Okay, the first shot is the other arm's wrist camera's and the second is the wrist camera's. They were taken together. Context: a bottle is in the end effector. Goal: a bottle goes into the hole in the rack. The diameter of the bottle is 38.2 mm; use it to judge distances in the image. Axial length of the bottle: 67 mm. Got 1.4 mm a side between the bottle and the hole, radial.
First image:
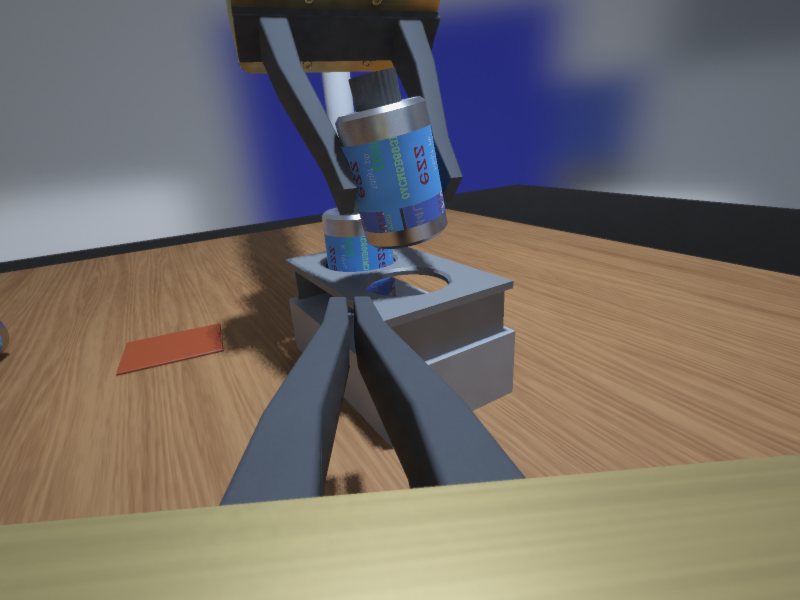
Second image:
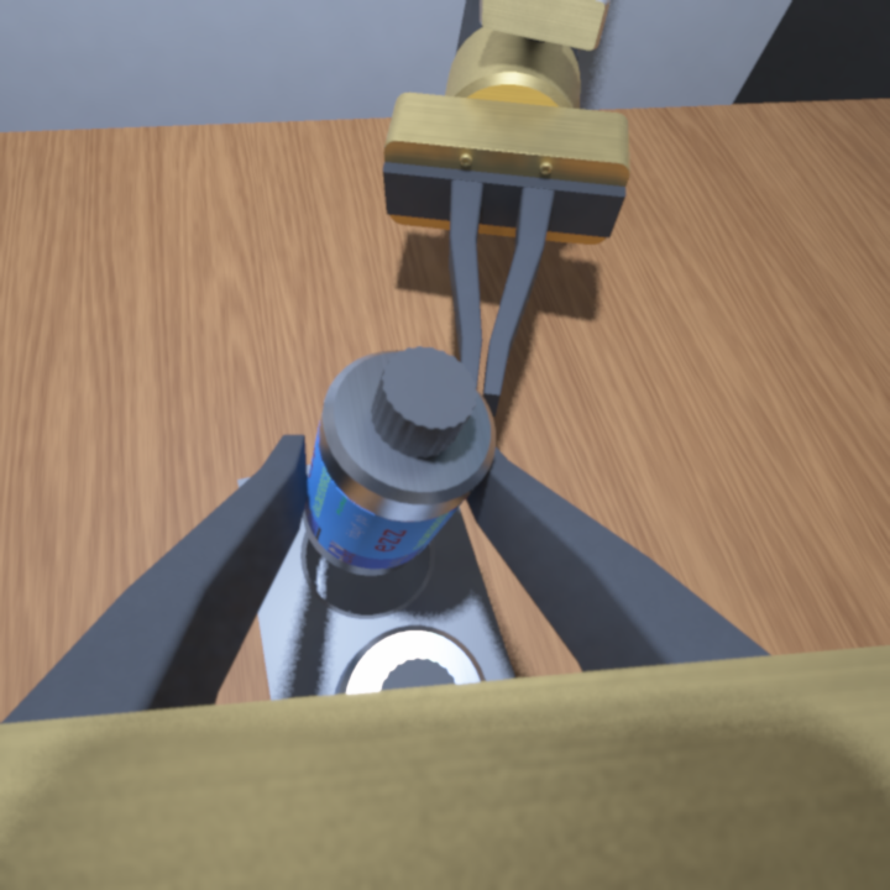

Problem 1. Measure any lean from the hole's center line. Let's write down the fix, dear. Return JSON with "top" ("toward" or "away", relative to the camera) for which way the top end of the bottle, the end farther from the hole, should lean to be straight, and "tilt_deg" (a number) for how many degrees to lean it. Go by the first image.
{"top": "away", "tilt_deg": 5}
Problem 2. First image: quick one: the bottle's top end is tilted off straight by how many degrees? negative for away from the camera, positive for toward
+5°
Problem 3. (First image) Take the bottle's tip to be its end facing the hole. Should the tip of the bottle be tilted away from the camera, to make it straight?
No
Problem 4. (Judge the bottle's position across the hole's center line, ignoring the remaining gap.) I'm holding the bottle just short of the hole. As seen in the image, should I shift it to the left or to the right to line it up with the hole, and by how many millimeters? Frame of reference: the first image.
To the left, 1.6 mm
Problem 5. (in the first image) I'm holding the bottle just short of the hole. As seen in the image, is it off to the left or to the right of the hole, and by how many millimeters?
To the right, 1.6 mm
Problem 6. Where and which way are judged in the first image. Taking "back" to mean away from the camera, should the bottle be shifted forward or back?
back
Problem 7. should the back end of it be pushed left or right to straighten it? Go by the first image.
right
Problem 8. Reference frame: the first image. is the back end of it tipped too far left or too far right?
left
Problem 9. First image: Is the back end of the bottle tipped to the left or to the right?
left
